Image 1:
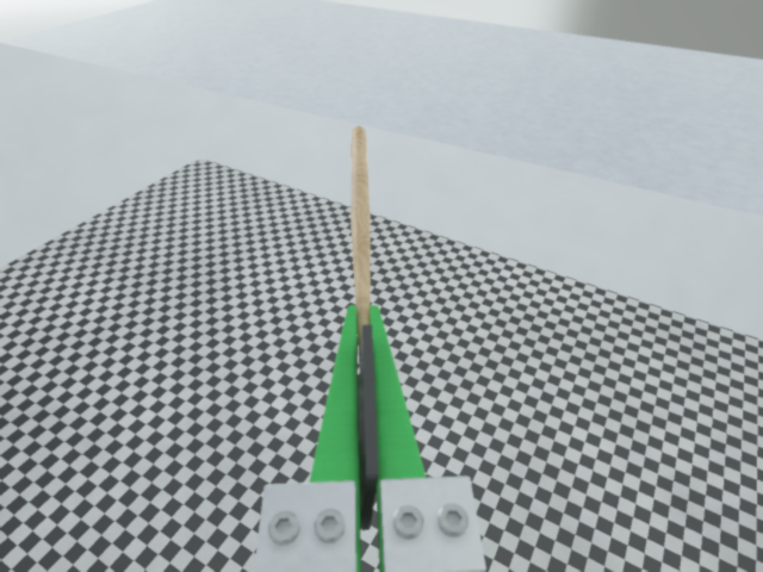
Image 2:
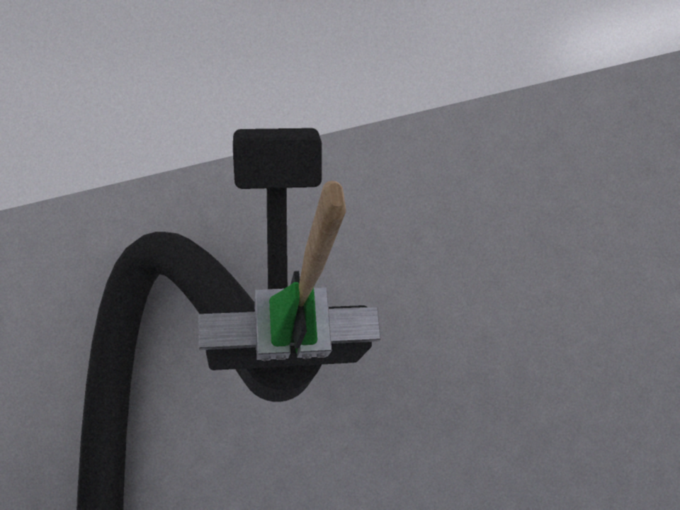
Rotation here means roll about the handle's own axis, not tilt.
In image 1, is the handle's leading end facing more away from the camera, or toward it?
Away
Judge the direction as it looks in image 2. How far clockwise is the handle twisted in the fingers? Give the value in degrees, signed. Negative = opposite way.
-4
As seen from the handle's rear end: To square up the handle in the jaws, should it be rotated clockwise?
No
